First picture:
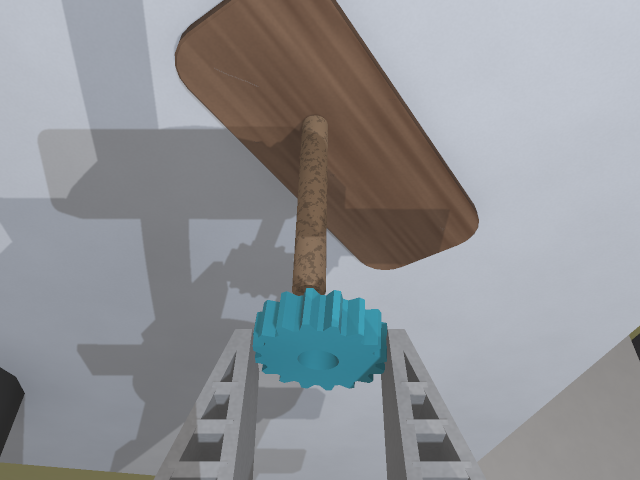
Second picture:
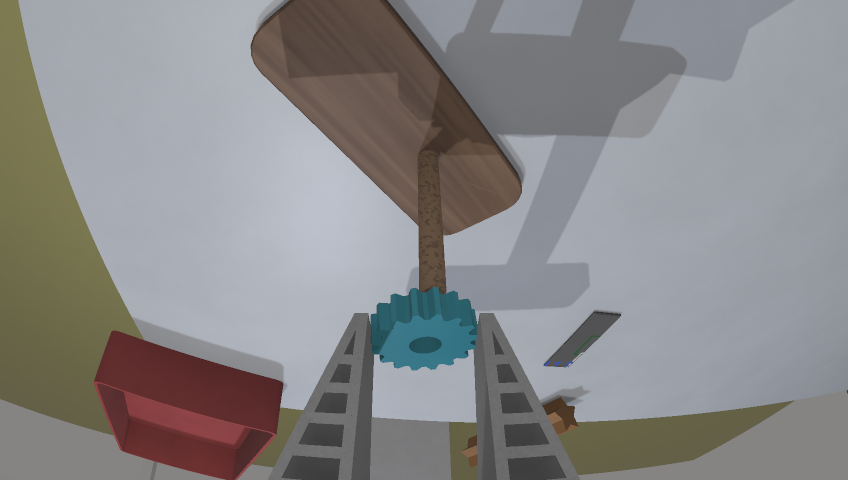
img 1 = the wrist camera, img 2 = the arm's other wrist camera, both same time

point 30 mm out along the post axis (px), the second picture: (436, 399)
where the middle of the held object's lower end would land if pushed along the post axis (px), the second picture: (422, 293)
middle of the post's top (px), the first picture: (308, 293)
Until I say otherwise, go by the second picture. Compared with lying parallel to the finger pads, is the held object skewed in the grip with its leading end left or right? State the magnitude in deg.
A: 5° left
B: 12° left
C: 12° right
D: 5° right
A
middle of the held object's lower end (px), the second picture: (422, 319)
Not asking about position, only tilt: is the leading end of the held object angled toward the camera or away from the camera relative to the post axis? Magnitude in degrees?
away, 1°
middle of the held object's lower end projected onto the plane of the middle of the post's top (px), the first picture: (321, 293)
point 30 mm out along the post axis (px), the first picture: (303, 431)
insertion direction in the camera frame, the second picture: [-0.02, -0.74, 0.67]
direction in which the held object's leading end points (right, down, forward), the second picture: [-0.08, -0.72, 0.69]
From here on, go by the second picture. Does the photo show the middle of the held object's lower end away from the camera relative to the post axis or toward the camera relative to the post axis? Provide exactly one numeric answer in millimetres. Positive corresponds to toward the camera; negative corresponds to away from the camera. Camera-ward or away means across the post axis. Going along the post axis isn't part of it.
0.2
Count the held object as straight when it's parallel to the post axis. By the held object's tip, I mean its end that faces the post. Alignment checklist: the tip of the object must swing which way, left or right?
right
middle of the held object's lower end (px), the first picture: (321, 325)
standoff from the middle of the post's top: 7.9 mm
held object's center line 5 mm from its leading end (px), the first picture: (319, 347)
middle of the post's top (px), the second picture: (432, 294)
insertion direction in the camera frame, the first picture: [0.02, -0.75, 0.66]
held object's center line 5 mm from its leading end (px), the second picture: (424, 335)
